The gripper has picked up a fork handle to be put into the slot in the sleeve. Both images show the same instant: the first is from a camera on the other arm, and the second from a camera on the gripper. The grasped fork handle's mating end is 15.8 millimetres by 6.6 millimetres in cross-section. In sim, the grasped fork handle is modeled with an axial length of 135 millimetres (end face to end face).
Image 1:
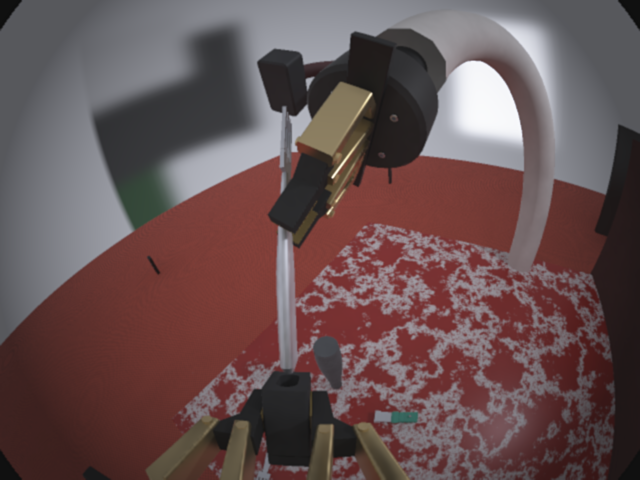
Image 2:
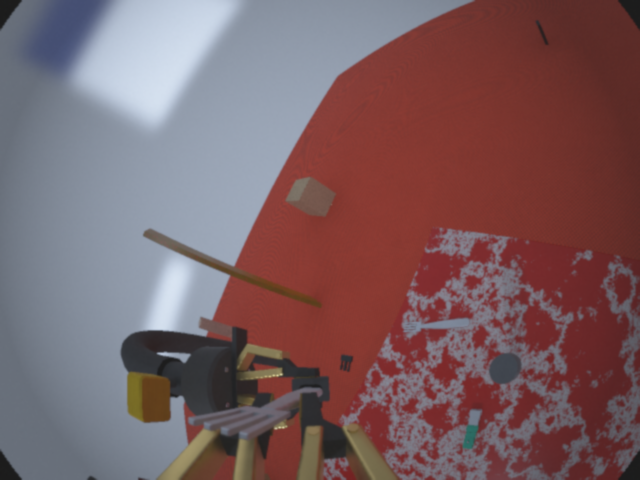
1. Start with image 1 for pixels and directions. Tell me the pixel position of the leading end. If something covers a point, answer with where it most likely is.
(289, 370)
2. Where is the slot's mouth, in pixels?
(288, 380)
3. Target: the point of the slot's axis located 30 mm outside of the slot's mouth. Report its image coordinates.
(286, 320)
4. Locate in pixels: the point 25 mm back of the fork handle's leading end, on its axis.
(287, 321)
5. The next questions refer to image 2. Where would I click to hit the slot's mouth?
(310, 390)
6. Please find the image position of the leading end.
(313, 391)
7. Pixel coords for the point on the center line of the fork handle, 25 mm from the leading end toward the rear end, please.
(306, 394)
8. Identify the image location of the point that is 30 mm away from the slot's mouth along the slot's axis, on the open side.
(306, 394)
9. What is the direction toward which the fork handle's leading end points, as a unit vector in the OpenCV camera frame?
[0.16, 0.51, 0.85]
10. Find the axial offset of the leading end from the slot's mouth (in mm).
4 mm
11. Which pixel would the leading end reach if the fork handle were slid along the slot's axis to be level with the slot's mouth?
(313, 390)
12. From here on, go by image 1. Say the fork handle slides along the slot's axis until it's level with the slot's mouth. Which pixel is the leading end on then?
(290, 378)
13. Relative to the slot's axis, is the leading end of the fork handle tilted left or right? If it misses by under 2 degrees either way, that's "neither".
neither
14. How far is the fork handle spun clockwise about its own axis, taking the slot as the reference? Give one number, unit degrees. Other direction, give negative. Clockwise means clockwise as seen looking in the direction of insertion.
+4
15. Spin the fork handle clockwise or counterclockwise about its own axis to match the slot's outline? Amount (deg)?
Counterclockwise, 4 degrees
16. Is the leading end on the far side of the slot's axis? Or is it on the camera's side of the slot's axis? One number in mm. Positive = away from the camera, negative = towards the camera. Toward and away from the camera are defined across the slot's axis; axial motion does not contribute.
+2
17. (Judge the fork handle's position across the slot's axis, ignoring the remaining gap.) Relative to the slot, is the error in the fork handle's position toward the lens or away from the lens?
Away from the lens
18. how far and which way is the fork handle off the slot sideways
1 mm right
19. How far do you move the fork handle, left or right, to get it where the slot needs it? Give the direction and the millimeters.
1 mm left
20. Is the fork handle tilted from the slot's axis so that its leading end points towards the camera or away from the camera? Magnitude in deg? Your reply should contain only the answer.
Away, 6 degrees
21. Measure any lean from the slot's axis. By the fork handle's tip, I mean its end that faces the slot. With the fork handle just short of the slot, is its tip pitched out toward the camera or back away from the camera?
Back away from the camera
